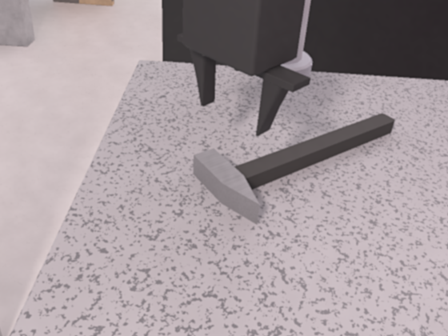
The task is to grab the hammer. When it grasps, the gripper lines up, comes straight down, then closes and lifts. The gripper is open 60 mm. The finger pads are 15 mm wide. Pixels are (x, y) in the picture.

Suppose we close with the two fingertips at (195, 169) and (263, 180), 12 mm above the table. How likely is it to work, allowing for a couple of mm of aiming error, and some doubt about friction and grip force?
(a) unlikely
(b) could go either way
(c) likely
b
